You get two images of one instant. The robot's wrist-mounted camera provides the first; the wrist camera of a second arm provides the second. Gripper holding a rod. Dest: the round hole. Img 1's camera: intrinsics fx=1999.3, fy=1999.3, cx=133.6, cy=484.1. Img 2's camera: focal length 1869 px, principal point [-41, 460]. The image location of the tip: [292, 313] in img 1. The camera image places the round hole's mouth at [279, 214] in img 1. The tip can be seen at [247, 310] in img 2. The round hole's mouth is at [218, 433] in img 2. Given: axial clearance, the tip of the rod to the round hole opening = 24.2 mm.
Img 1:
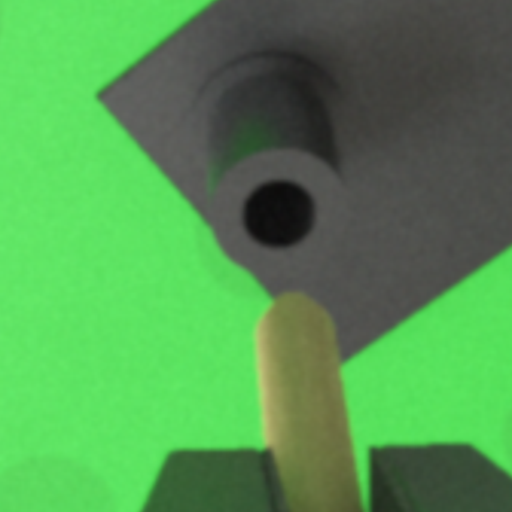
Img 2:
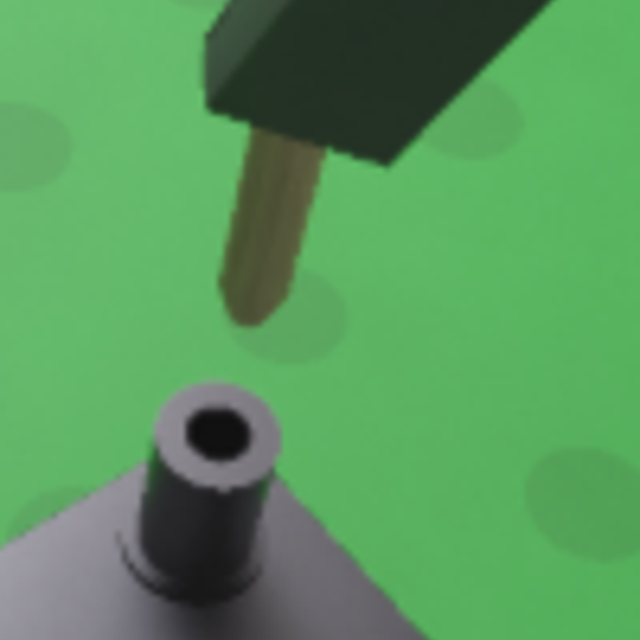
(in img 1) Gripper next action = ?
It's lined up and straight, so guide it straight in.
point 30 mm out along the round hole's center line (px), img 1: [295, 340]
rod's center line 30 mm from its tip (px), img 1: [312, 470]
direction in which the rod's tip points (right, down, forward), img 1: [0.01, -0.52, 0.85]
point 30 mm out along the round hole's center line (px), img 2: [255, 277]
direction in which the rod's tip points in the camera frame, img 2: [-0.01, 0.54, 0.84]
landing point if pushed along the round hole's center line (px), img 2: [218, 433]
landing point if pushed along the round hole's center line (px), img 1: [279, 214]
